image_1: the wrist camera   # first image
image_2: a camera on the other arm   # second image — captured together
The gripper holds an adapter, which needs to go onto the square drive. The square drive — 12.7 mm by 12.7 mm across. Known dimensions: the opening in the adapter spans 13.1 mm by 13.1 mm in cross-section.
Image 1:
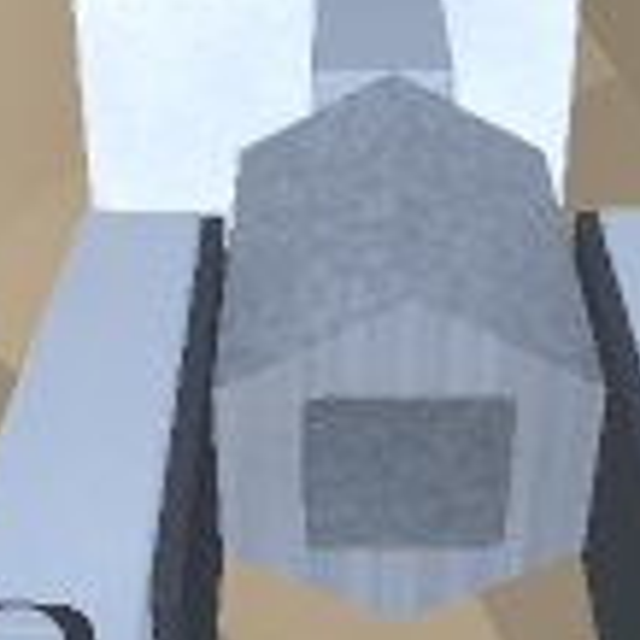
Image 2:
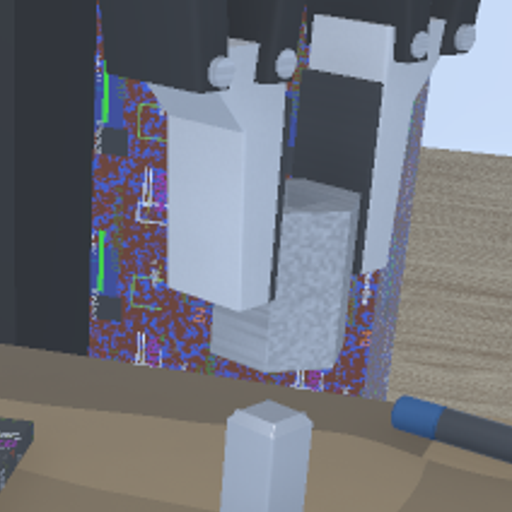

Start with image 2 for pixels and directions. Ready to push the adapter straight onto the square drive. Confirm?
Yes. It's lined up and straight, so guide it straight on.
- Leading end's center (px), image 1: x=390, y=223
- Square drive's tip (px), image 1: x=383, y=144
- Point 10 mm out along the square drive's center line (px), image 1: x=386, y=203
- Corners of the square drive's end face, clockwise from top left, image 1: x=323, y=91, x=444, y=91, x=440, y=194, x=324, y=195
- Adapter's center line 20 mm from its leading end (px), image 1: x=401, y=377
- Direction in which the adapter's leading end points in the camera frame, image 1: [0.00, -0.43, 0.90]
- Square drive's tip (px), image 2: x=270, y=411
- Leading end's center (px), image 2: x=277, y=349
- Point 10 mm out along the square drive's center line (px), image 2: x=275, y=364
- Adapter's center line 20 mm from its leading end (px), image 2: x=286, y=249
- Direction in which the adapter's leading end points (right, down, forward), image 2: [-0.04, 0.88, 0.48]
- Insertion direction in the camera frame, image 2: [-0.04, 0.87, 0.49]
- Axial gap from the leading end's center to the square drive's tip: 13.1 mm
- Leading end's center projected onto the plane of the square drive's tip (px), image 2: x=271, y=411
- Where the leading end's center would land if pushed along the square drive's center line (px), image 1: x=385, y=144
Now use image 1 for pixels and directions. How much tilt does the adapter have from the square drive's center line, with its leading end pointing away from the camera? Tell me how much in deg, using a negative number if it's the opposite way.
0
